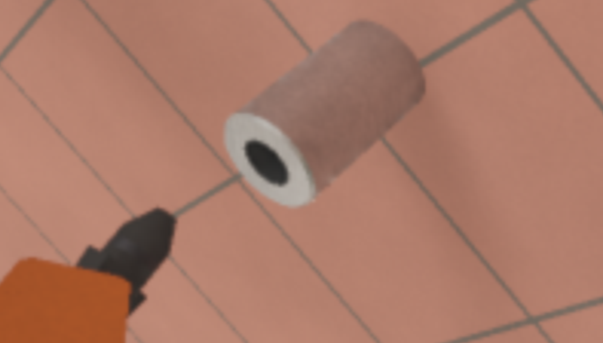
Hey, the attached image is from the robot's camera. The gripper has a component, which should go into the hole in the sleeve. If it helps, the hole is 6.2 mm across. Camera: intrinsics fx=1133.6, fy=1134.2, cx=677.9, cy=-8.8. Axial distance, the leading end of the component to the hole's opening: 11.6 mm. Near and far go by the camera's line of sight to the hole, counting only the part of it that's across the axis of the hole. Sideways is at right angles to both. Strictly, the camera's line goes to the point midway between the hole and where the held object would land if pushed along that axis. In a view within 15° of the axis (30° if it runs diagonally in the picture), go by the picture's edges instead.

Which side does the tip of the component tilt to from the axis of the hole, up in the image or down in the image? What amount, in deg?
Up, 12°
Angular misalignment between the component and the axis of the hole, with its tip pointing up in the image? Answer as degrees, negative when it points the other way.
12
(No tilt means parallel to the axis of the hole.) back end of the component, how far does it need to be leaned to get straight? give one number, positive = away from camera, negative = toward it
-9°
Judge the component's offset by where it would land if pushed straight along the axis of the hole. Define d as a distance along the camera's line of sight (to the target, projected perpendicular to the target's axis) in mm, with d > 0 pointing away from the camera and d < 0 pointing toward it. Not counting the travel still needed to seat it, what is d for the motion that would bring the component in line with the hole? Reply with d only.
-1.5
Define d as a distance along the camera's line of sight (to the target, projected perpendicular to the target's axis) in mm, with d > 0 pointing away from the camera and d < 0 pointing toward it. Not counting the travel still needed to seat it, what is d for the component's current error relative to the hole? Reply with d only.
1.5
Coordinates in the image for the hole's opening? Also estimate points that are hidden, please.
(266,163)
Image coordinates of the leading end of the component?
(166,214)
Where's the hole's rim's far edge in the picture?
(256,171)
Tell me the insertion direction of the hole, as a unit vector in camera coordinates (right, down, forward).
[0.46, -0.50, 0.73]
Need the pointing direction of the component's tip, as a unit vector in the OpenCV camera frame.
[0.41, -0.70, 0.59]
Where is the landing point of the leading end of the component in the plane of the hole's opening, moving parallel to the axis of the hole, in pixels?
(246,149)
